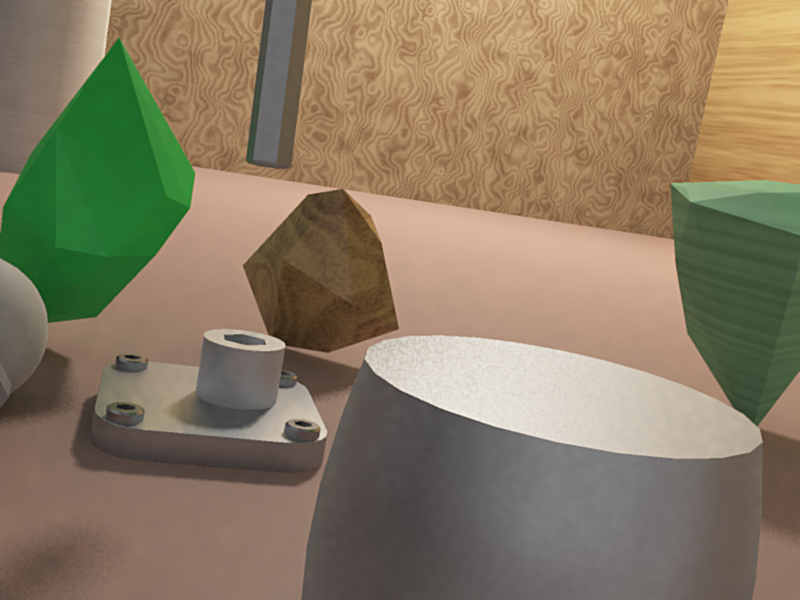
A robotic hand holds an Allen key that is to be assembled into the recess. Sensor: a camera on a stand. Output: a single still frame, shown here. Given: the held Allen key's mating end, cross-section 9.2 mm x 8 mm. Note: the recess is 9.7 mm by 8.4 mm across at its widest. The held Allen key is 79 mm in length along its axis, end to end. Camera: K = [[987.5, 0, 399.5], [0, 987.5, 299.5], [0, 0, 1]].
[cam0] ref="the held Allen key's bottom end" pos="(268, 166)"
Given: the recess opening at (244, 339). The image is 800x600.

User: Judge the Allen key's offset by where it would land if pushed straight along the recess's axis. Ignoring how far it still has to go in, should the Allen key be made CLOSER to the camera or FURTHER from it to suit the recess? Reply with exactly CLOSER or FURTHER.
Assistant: CLOSER
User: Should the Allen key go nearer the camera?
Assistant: Yes
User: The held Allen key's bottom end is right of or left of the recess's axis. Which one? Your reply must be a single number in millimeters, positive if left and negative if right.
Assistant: 0.5
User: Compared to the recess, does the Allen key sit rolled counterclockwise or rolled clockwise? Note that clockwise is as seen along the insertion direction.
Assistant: Counterclockwise
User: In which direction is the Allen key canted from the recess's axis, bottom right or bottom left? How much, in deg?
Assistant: Right, 1°
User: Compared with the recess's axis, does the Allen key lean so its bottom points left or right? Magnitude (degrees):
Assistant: Right, 1°
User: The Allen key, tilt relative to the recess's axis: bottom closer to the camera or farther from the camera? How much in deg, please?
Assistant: Closer, 8°
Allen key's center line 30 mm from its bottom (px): (286, 15)
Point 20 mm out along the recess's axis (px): (259, 242)
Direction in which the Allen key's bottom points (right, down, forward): [-0.13, 0.99, 0.03]
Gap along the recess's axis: 35.1 mm
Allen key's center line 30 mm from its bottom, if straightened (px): (290, 12)
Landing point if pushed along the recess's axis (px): (242, 336)
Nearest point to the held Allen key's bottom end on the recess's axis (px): (270, 167)
